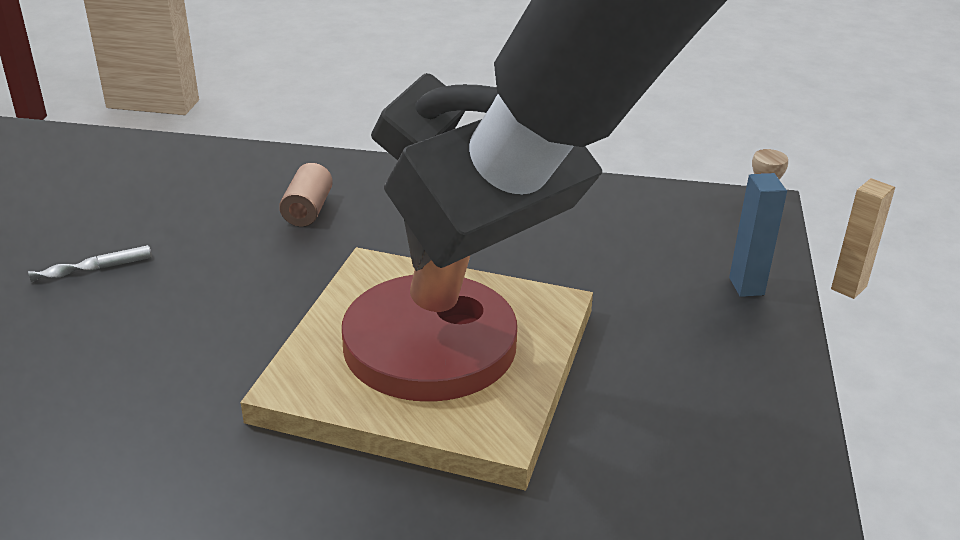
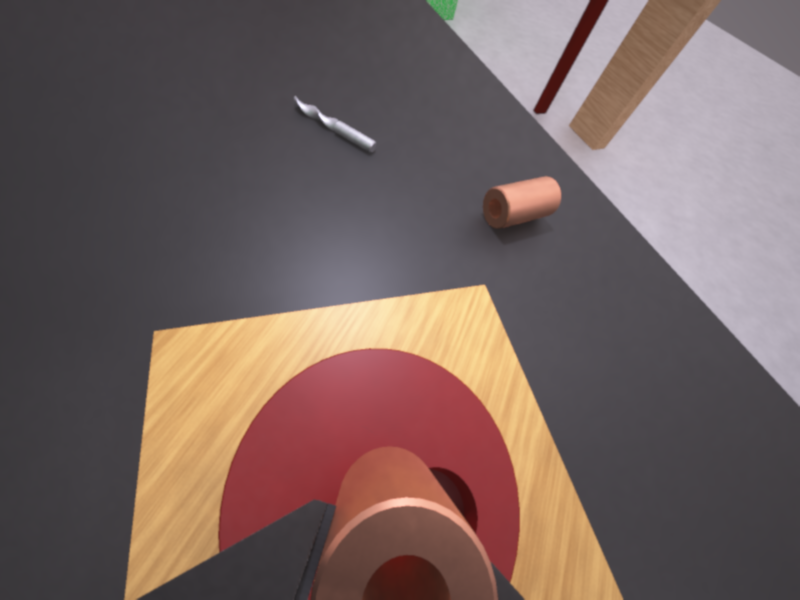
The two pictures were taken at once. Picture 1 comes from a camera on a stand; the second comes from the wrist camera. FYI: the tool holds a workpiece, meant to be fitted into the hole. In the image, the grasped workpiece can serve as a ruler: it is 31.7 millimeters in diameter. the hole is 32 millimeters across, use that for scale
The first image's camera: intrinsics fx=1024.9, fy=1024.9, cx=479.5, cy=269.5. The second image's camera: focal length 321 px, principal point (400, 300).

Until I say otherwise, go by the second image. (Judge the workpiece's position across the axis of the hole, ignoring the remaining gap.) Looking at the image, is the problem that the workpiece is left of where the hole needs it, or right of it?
It's left of it.
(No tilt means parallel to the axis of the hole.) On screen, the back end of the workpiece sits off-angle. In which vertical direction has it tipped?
Down
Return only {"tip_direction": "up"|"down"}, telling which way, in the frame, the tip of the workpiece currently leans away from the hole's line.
{"tip_direction": "up"}
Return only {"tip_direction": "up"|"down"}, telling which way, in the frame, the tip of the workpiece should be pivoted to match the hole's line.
{"tip_direction": "down"}
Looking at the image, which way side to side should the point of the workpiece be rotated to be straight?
Left
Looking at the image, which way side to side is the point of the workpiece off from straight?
Right
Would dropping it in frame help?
Yes
